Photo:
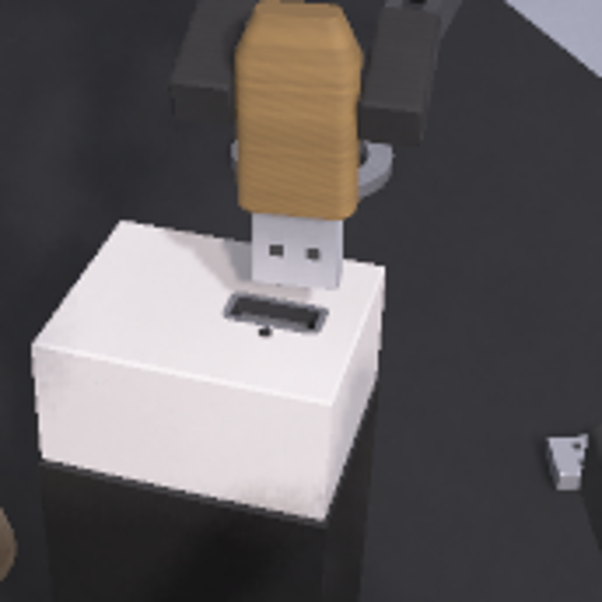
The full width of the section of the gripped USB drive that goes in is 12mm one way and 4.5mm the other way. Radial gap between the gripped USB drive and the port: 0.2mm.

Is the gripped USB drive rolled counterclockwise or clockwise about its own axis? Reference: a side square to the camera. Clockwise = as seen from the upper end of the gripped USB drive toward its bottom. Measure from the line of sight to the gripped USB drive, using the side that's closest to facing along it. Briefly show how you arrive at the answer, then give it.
Across its bottom, its midline runs from [255, 274] to [340, 283]
Square to the camera, that would run from [254, 278] to [340, 278]
So it's rolled about 11° clockwise
Final answer: Clockwise

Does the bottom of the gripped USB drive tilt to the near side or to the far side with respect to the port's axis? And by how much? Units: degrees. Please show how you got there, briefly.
If it were straight, the gripped USB drive would be seen about 56° from end-on
It's seen about 57° from end-on
Its upper end leans 57 - 56 = 1° to the far side, so its bottom points to the near side
Final answer: 1 degree to the near side

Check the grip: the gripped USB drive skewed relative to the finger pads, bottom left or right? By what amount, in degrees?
2 degrees right

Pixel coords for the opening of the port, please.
[275, 313]

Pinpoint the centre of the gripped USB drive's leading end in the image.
[297, 278]

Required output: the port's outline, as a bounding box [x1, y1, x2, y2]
[228, 296, 321, 330]

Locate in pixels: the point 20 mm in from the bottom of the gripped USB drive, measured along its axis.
[297, 152]

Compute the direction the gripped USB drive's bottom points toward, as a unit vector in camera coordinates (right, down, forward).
[0.01, 0.87, 0.50]

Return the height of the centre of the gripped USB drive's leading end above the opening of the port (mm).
6.5

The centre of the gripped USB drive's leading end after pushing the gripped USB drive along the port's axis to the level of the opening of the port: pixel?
[296, 316]

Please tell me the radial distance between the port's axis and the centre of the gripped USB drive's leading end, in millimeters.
3.1
